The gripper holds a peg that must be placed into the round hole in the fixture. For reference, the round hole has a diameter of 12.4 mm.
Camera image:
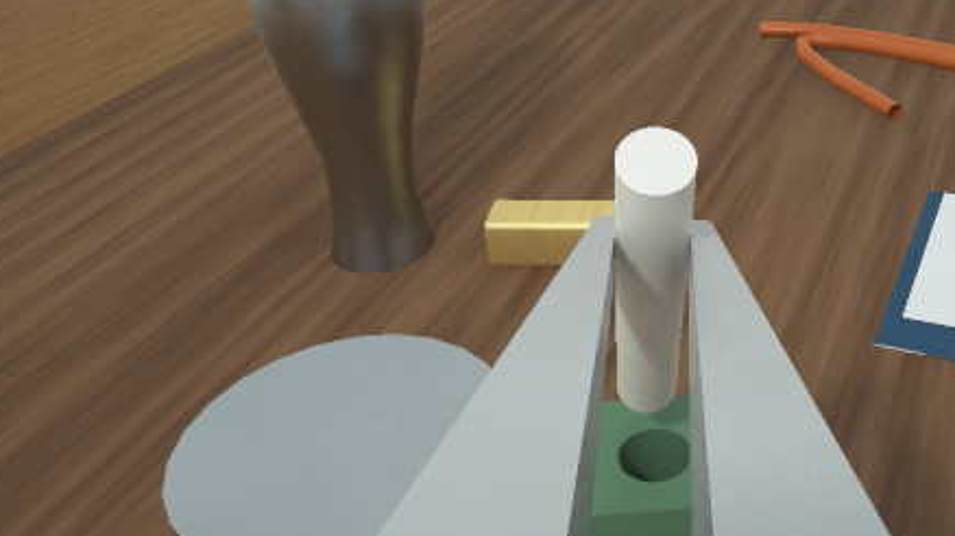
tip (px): [646, 384]
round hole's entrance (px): [655, 454]
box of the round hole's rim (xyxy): [617, 428, 692, 482]
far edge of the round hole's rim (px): [653, 429]
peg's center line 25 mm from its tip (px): [649, 315]
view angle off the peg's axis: 23°
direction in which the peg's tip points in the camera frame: [-0.02, 0.62, 0.79]
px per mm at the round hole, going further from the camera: 4.3
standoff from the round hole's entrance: 11 mm
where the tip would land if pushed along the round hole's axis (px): [650, 437]
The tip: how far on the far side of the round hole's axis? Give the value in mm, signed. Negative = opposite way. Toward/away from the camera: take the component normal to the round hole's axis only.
+4
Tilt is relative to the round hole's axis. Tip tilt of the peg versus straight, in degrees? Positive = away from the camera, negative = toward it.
+28°
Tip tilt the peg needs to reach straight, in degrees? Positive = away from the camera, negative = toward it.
-28°
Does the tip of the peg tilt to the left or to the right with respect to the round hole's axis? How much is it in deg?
3° left
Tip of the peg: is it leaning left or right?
Left.
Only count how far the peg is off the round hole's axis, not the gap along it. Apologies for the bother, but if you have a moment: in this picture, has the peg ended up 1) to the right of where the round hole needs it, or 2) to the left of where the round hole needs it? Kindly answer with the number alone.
2
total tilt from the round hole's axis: 28°
